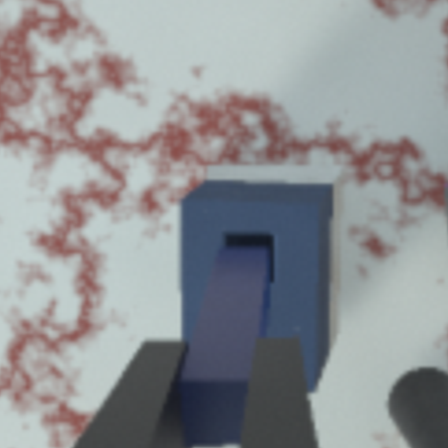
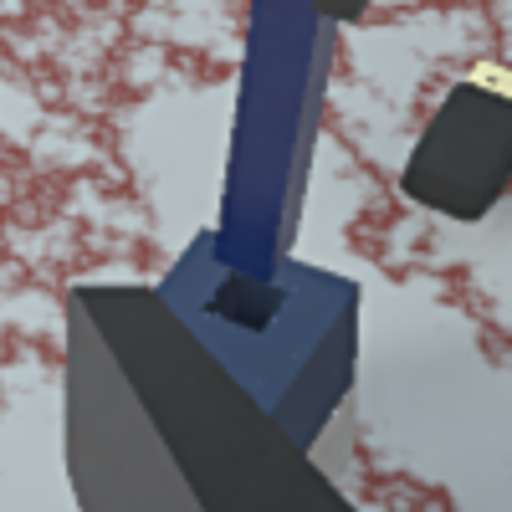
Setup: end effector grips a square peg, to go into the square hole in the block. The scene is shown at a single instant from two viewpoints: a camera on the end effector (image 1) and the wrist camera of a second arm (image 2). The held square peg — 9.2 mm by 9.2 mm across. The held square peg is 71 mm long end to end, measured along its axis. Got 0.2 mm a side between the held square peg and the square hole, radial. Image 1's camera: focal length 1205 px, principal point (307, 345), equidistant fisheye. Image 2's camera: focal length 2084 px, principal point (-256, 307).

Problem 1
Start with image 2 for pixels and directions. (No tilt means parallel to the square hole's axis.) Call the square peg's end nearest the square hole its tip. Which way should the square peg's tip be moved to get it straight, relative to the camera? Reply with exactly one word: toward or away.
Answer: toward

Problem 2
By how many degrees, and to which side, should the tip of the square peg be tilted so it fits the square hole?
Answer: 6° to the right

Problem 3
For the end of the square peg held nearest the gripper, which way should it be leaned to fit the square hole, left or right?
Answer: left
